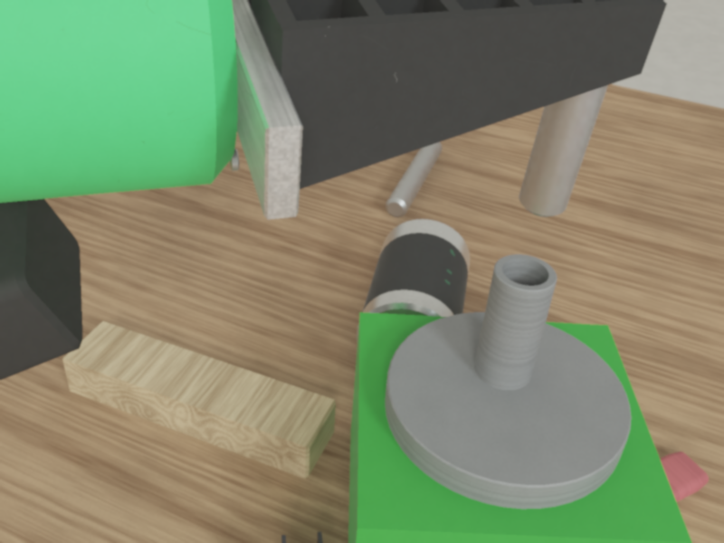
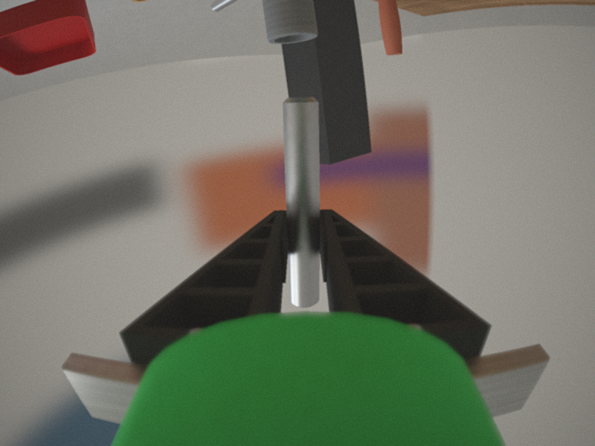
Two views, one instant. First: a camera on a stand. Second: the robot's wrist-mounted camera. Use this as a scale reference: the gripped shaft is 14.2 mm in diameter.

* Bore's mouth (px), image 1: [525, 271]
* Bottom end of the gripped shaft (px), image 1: [540, 206]
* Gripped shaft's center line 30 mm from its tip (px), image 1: [568, 117]
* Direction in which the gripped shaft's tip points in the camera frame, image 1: [-0.10, 0.74, 0.66]
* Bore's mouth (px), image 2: [292, 38]
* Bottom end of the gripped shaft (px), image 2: [300, 97]
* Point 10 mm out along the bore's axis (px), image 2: [296, 62]
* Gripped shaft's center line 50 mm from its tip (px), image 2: [303, 216]
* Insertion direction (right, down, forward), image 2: [-0.13, -0.93, -0.36]
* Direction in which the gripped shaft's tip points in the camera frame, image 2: [-0.03, -0.93, -0.37]
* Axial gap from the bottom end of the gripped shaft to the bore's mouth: 24.1 mm
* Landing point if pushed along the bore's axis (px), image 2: [292, 38]
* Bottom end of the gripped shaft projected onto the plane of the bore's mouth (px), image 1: [525, 271]

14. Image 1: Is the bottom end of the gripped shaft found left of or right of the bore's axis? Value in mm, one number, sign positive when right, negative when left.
0.0

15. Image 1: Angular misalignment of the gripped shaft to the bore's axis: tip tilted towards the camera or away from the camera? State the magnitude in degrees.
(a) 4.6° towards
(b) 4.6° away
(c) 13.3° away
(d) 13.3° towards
b

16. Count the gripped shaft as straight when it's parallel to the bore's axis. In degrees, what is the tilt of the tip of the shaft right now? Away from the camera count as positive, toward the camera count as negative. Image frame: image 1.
+4.6°
